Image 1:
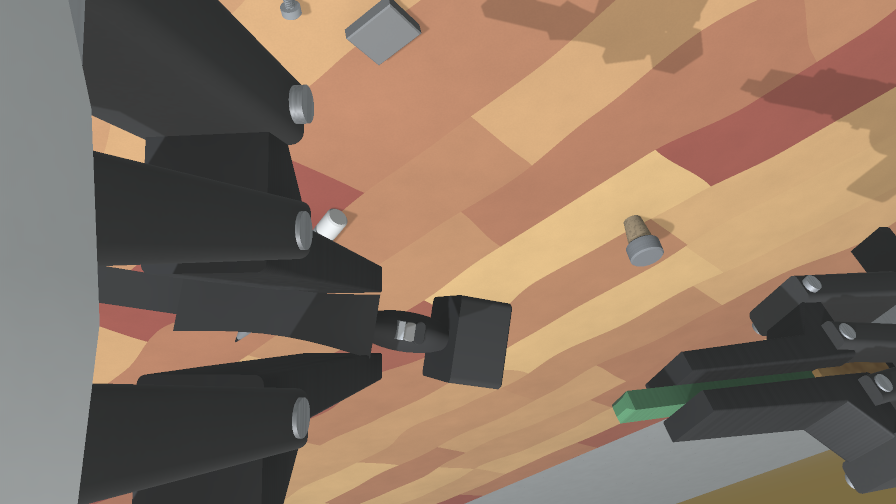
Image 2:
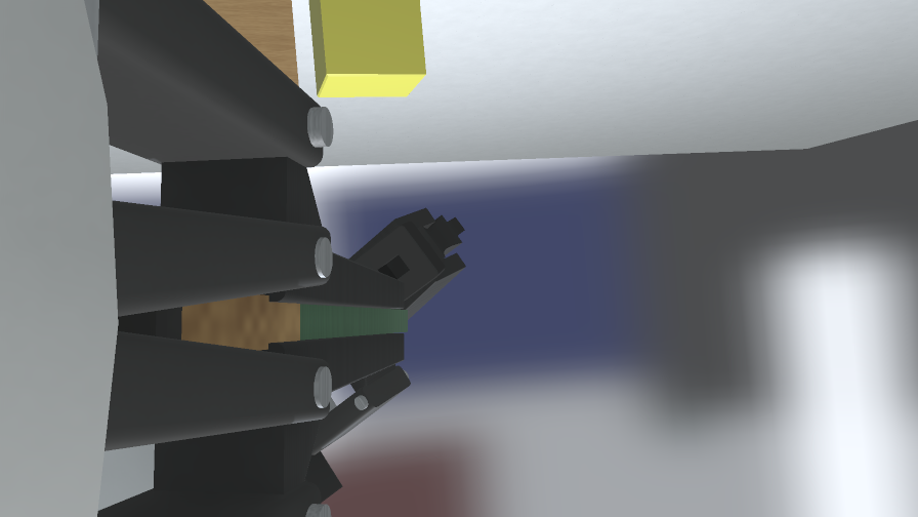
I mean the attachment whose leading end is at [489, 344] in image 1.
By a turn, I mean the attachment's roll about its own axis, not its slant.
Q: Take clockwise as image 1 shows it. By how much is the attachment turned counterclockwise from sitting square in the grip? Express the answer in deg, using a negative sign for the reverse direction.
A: -1

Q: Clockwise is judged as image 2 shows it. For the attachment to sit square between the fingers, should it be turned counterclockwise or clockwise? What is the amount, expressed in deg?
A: clockwise, 1 degree
